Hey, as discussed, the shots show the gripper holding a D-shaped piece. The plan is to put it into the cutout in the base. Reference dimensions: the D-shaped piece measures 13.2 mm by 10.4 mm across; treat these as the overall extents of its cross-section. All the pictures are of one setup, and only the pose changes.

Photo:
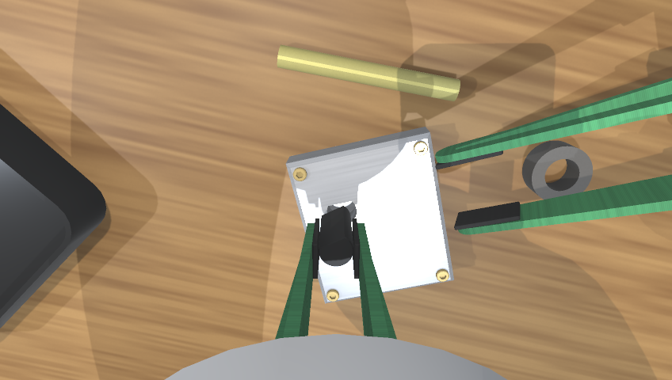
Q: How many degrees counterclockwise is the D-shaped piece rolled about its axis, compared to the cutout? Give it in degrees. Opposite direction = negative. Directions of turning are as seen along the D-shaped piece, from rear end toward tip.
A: 13
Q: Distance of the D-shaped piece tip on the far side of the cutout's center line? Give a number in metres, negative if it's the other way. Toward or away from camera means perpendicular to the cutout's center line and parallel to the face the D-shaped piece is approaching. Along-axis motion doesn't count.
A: 0.000
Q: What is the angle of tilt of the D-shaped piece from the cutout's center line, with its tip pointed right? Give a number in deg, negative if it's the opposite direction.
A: -2
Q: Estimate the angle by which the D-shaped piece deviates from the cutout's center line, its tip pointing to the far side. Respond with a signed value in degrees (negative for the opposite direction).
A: 1
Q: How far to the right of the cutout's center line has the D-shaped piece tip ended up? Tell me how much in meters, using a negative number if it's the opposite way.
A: -0.002
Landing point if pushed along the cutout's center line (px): [336, 211]

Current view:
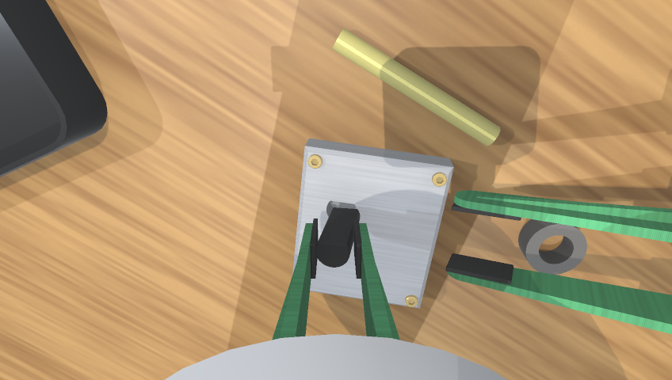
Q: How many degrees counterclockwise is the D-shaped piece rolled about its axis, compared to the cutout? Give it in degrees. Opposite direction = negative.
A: 7
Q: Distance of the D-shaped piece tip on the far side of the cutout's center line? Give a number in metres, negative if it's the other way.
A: 0.000
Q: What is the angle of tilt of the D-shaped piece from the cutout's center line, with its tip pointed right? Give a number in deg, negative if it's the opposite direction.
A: 5
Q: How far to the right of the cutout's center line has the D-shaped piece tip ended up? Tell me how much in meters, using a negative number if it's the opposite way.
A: 0.002
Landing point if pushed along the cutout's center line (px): [346, 211]
